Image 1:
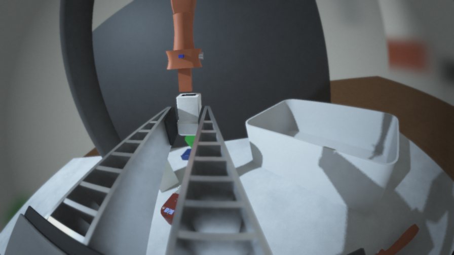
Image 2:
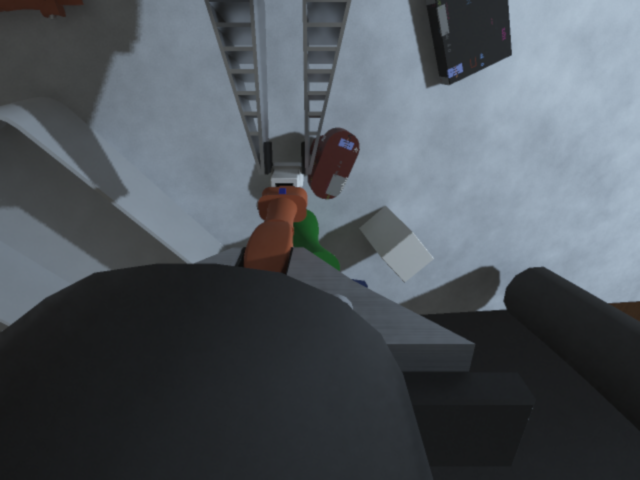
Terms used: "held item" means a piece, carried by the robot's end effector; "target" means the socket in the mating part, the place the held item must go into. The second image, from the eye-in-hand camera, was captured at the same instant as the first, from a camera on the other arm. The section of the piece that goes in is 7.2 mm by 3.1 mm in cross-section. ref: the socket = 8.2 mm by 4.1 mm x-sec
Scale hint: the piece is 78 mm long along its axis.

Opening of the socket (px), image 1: (188, 94)
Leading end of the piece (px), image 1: (185, 91)
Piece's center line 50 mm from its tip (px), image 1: (183, 6)
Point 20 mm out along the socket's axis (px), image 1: (187, 60)
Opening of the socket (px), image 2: (284, 187)
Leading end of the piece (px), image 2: (287, 189)
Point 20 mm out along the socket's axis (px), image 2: (280, 202)
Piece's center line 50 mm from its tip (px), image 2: (275, 238)
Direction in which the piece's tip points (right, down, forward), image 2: [0.00, -0.47, 0.88]
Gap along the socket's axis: 2.3 mm
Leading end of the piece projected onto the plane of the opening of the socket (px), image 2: (287, 187)
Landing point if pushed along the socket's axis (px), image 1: (186, 95)
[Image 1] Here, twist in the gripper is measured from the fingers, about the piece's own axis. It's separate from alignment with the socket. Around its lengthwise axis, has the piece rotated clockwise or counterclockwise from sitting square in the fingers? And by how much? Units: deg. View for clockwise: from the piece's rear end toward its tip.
0°
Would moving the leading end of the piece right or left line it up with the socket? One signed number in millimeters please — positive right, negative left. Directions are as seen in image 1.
1.6
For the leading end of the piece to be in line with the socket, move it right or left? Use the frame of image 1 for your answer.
Right
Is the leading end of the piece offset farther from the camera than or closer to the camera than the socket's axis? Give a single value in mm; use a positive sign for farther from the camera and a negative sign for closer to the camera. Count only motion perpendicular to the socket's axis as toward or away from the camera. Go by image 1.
0.4
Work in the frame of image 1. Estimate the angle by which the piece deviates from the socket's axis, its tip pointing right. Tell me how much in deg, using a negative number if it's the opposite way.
0
